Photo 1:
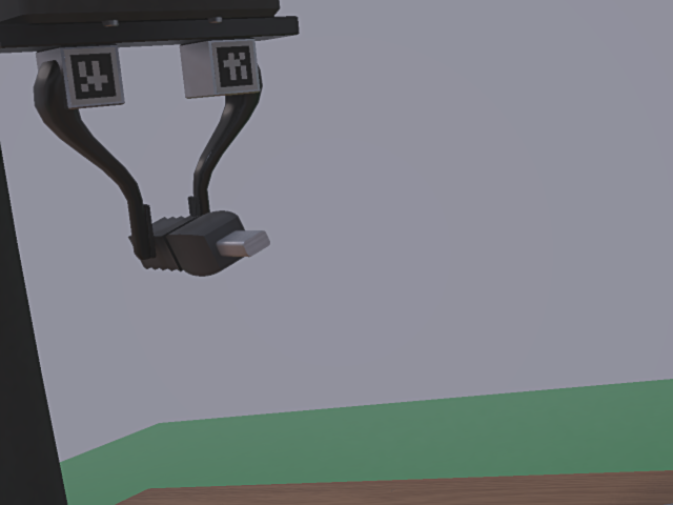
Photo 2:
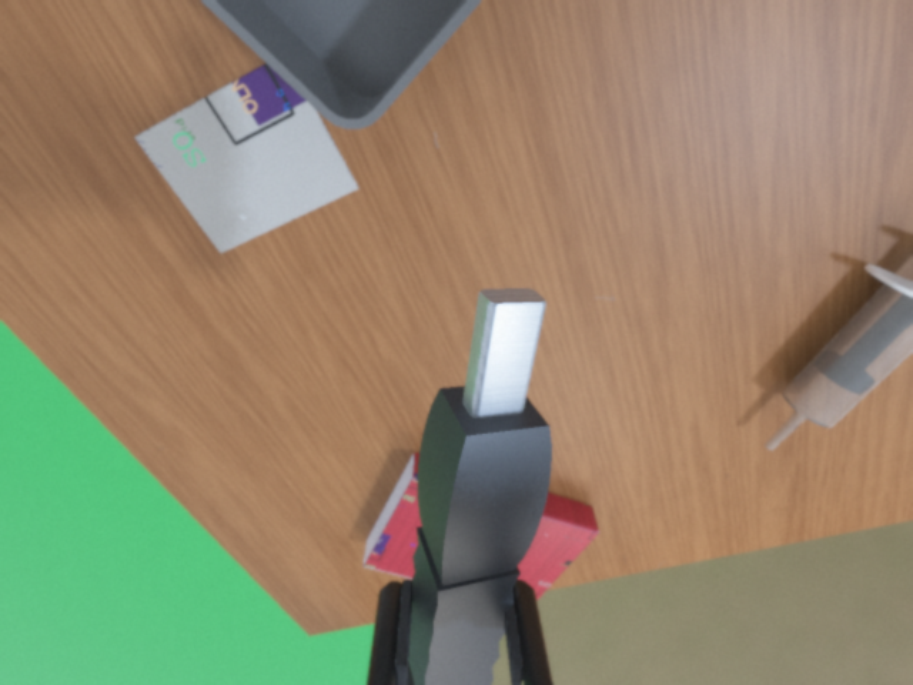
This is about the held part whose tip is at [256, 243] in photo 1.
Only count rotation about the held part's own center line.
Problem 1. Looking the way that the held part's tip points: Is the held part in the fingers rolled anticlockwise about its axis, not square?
no
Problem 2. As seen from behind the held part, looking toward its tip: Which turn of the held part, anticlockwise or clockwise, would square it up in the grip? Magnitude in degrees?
18° anticlockwise
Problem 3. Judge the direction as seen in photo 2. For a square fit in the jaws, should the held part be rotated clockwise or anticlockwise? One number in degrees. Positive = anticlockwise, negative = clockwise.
-18
